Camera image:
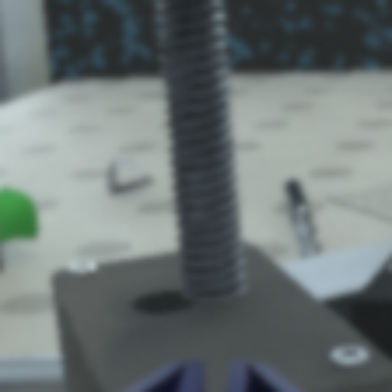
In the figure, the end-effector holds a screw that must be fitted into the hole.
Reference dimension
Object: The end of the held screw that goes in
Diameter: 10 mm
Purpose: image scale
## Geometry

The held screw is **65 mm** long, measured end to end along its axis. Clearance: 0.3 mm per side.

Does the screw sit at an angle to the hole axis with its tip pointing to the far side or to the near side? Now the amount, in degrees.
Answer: 3° to the far side
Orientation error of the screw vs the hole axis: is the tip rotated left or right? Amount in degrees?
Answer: 0°
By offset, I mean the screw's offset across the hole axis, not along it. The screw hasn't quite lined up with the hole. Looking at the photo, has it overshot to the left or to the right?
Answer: It has overshot to the right.
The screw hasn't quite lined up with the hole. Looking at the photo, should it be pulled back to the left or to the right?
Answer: It should be pulled back to the left.
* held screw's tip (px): (214, 291)
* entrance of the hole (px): (164, 302)
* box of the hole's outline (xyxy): [130, 290, 198, 314]
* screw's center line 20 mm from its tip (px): (202, 162)
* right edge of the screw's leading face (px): (246, 288)
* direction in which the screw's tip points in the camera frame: [0.06, 0.95, 0.31]
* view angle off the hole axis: 71°
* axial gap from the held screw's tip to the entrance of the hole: 2.2 mm
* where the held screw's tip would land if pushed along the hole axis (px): (215, 305)
